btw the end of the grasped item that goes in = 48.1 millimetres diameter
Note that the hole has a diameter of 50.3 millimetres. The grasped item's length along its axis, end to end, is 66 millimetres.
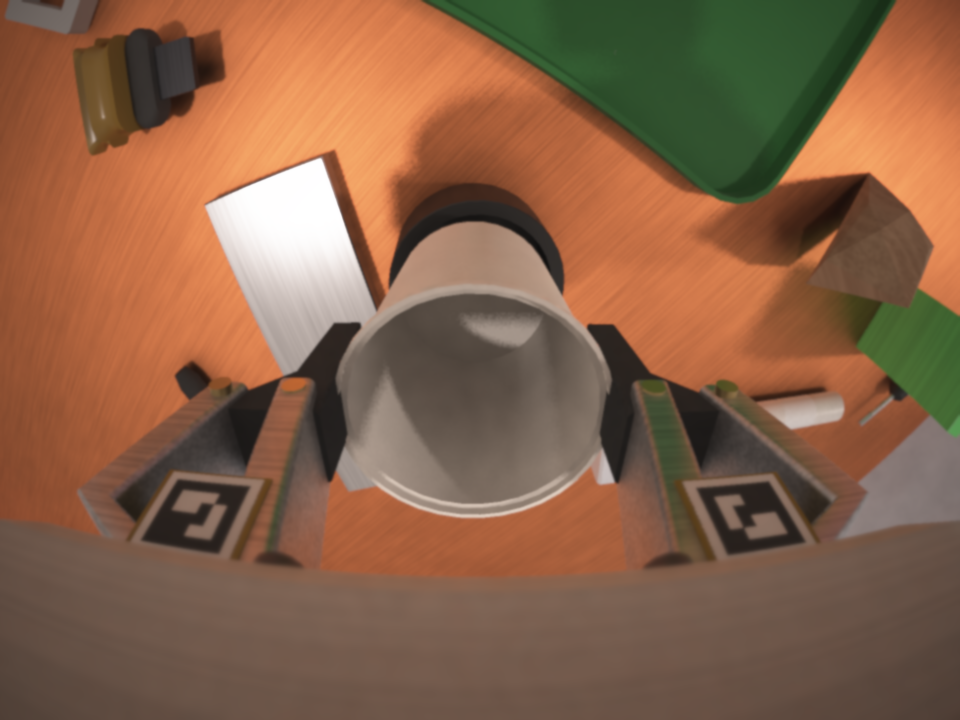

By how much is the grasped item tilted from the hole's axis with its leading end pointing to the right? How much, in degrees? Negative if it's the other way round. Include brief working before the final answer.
Leading end at [474, 296]
50 mm back along its center line: [473, 377]
If it were straight, that would be at [486, 385]
The difference has a component of 11.8 px to the left
At about 4.41 px/mm, that's 11.8 / 4.41 = 2.7 mm
Its tail end leans asin(2.7 / 50) = 3° that way, so its leading end points to the right
Answer: +3
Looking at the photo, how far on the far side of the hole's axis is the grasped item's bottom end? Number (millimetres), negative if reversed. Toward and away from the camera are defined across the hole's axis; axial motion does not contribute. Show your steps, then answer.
Leading end at [474, 296], hole at [477, 287]
Gap along the axis ≈ 9.7 mm
Pushed straight in, it lands at [472, 284]
Its miss has a component of 3.8 px nearer to the camera
Scale that way ≈ 2.75 px/mm
Offset = 3.8 / 2.75 = 1.4 mm
Answer: -1.4
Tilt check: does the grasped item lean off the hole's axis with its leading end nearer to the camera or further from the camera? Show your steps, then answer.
If it were straight, the grasped item would be seen about 24° from end-on
It's seen about 21° from end-on
Its tail end leans 24 - 21 = 3° nearer to the camera, so its leading end points further from the camera
Answer: further
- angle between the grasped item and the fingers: 0 deg
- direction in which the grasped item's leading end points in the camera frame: [-0.02, -0.48, 0.87]
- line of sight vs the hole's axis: 23 deg
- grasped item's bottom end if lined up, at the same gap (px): [479, 299]
